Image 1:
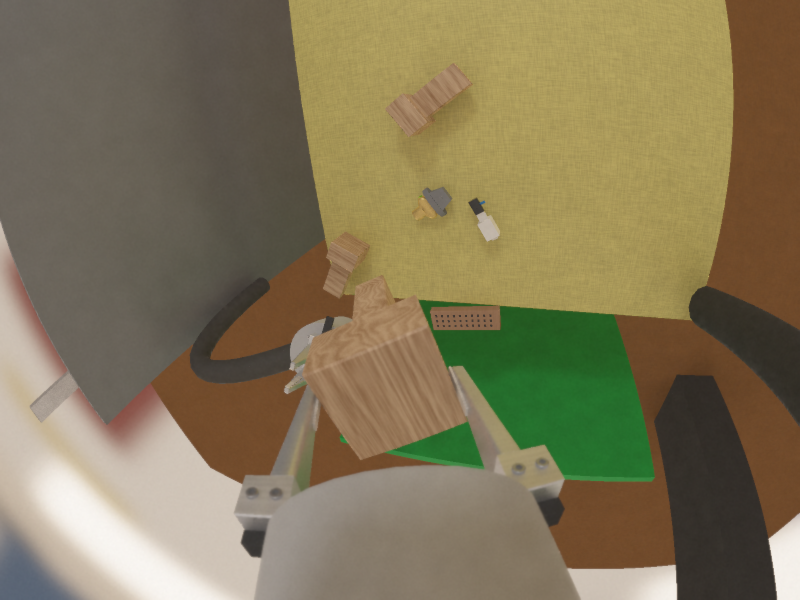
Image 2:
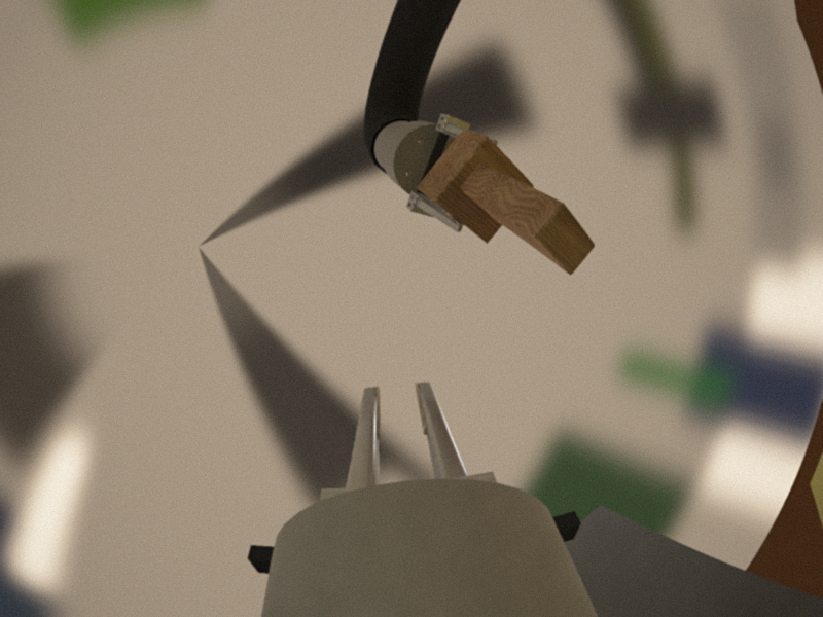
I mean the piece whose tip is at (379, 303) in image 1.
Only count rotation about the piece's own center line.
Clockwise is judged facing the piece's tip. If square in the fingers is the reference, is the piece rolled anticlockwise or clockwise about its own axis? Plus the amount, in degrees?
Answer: Clockwise, 18.8°

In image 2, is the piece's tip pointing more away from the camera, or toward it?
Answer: Toward

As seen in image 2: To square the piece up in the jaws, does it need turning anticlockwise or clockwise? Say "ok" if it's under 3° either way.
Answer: Anticlockwise
